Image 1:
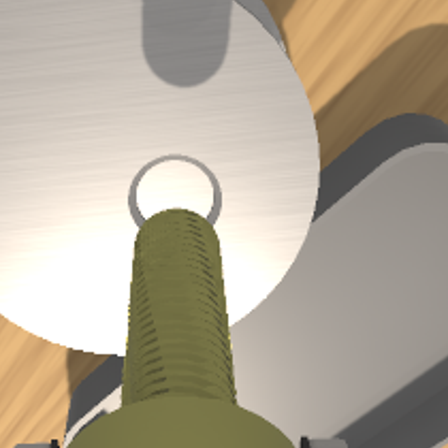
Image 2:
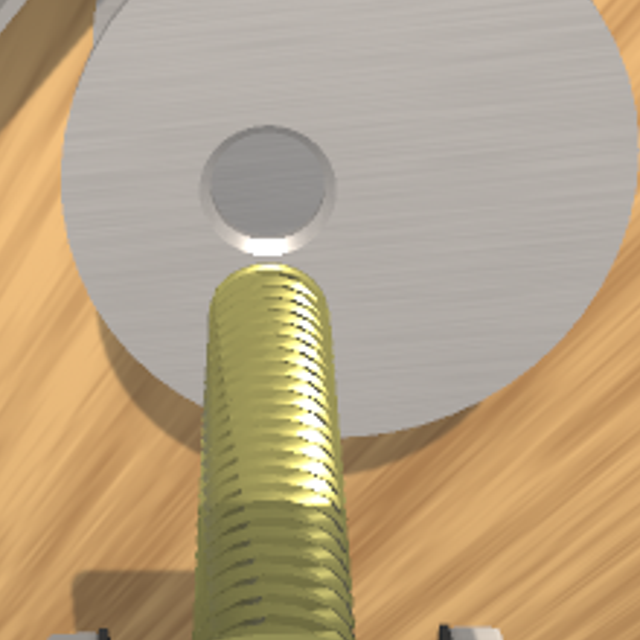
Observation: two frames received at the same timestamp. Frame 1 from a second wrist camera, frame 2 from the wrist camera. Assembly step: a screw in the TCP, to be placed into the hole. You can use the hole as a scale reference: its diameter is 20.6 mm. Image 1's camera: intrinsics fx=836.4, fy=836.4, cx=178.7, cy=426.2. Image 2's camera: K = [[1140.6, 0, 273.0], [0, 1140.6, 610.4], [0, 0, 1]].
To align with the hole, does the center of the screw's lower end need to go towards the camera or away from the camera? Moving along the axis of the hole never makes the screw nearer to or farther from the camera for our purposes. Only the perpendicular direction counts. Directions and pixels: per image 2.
towards
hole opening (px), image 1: (175, 201)
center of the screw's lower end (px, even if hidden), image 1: (176, 247)
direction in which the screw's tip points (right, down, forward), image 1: [-0.01, -0.61, 0.79]
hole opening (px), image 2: (268, 193)
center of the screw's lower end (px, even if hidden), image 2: (268, 314)
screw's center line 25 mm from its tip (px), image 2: (270, 411)
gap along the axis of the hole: 33.7 mm
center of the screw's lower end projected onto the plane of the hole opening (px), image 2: (267, 208)
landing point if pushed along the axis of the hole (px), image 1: (175, 190)

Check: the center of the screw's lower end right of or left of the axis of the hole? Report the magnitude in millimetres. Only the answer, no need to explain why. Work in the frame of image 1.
0.2 mm right

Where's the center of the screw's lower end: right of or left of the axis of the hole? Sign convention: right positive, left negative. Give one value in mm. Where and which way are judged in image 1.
+0.2
